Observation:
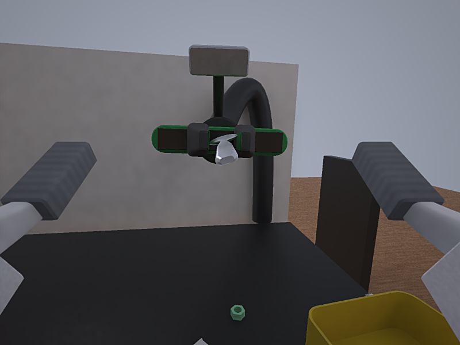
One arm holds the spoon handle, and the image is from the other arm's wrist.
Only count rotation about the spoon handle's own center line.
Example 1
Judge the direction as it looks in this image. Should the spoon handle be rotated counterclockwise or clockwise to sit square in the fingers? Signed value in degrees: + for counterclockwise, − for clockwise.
-18
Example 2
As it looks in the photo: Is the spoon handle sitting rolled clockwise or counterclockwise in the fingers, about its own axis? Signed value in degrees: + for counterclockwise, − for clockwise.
18
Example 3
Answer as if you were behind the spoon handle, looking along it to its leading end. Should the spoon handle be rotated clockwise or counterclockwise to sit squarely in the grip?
counterclockwise
